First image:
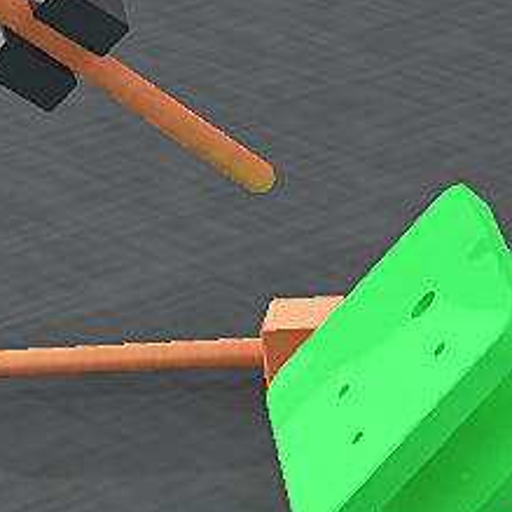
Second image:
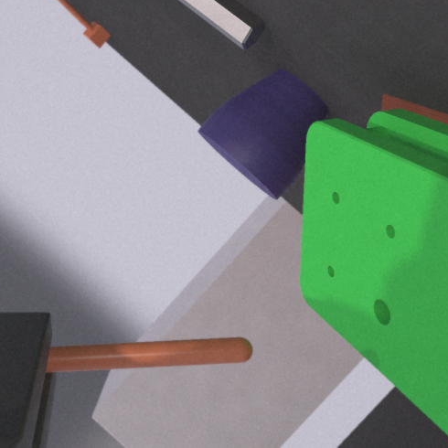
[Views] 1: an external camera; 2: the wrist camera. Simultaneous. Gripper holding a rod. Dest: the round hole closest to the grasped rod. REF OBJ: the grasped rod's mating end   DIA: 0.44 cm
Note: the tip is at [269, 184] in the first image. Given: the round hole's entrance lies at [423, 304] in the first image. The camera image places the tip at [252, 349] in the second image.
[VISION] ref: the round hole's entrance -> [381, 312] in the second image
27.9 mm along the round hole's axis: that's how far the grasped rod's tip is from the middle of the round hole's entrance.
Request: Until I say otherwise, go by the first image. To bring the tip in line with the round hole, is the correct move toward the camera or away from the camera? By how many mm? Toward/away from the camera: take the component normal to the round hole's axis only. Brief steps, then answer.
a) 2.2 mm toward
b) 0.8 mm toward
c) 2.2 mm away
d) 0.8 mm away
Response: The first image: tip at [269, 184], round hole at [423, 304]
The second image: tip at [252, 349], round hole at [381, 312]
Let g be the gap along the axis, d the offset away from the first image's camera, and s the offset downward in the first image
s ≈ 0.4 mm
In the first image it looks 27.0 mm out along the axis: 0.94 g + 0.34 d = 27.0
In the second image it looks 22.3 mm out along the axis: 0.84 g - 0.48 d - 0.25 s = 22.3
Solving: g = 27.9 mm, d = 2.2 mm
Answer: a

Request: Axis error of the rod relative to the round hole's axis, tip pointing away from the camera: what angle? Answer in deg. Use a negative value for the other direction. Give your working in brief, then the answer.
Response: If it were straight, the rod would be seen about 74° from end-on
It's seen about 57° from end-on
Its back end leans 74 - 57 = 17° toward the camera, so its tip points away from the camera
Answer: 17

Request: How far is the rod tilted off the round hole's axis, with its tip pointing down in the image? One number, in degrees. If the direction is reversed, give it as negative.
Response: -4
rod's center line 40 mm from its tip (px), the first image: [55, 38]
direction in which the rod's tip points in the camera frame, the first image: [0.60, 0.46, 0.66]
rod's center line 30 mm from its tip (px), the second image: [79, 357]
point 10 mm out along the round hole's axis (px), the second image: [335, 324]
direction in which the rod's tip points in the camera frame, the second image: [1.00, -0.05, 0.00]
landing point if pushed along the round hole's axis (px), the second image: [389, 314]
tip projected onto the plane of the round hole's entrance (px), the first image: [417, 303]
